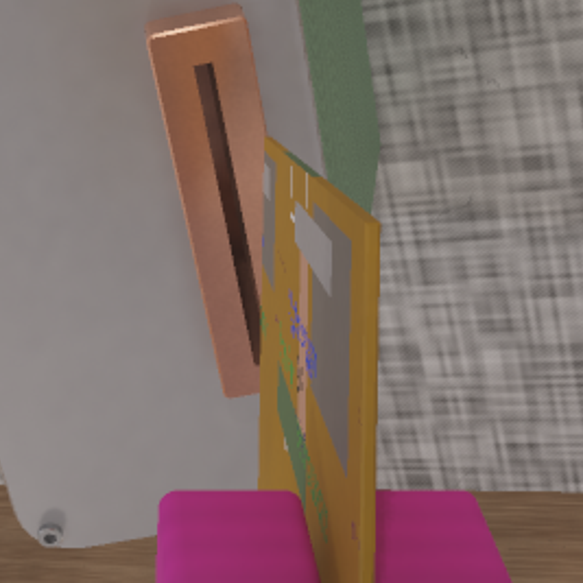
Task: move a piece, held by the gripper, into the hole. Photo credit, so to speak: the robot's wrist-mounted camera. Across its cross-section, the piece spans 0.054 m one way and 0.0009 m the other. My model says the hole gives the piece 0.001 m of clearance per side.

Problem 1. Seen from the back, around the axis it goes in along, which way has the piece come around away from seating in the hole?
Clockwise
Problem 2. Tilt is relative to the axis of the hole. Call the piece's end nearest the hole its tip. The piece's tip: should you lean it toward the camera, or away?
toward
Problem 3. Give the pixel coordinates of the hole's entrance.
(234, 223)
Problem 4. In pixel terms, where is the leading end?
(263, 338)
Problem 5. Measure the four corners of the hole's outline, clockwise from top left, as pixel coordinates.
(193, 66), (212, 62), (271, 363), (254, 366)
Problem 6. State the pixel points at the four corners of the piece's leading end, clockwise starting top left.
(264, 146), (270, 146), (263, 530), (257, 529)
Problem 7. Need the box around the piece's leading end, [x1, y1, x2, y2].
[257, 146, 270, 530]
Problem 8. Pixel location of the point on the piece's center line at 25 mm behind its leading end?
(279, 390)
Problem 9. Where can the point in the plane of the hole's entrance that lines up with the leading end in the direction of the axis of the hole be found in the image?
(236, 223)
